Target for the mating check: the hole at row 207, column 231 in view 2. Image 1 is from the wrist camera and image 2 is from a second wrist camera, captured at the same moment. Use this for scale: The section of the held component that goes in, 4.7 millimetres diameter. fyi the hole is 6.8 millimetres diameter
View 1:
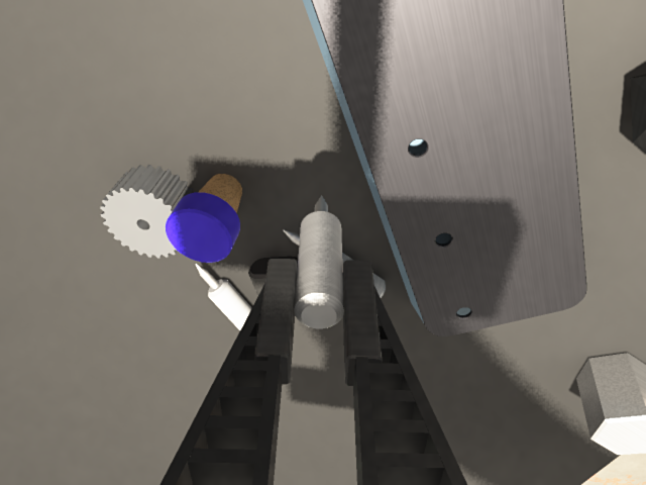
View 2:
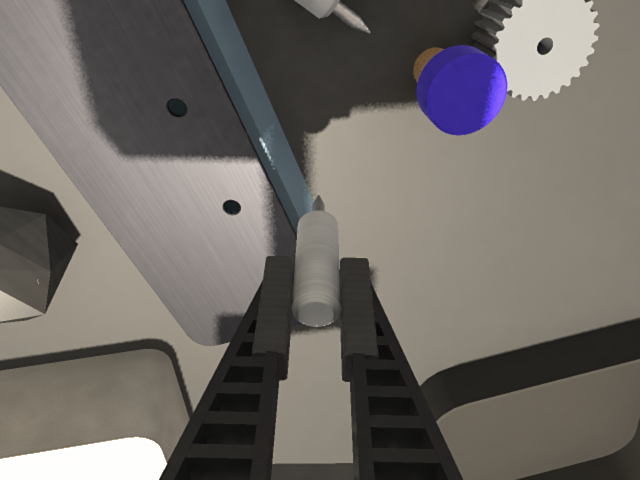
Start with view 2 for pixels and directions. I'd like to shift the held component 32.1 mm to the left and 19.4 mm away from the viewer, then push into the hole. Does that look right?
Yes. It's already straight, so go ahead.
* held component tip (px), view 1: (321, 196)
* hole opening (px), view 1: (418, 148)
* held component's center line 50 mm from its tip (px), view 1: (319, 290)
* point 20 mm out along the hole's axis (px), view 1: (426, 175)
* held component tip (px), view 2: (318, 195)
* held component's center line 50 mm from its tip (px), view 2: (316, 289)
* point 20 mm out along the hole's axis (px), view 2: (223, 237)
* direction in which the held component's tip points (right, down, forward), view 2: [0.02, -0.59, 0.80]
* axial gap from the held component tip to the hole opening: 11.9 mm
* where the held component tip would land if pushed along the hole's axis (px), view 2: (318, 179)
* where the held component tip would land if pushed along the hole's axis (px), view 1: (322, 179)
